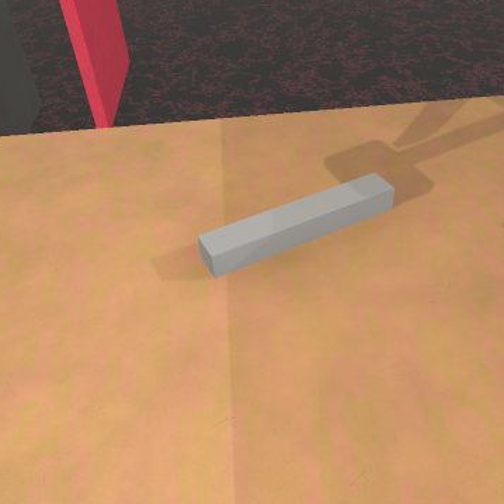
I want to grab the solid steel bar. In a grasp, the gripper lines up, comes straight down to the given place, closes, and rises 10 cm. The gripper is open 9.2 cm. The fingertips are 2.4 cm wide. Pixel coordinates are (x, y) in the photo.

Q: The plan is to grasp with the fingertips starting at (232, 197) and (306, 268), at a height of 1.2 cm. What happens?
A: It's held firmly, and lifts cleanly.
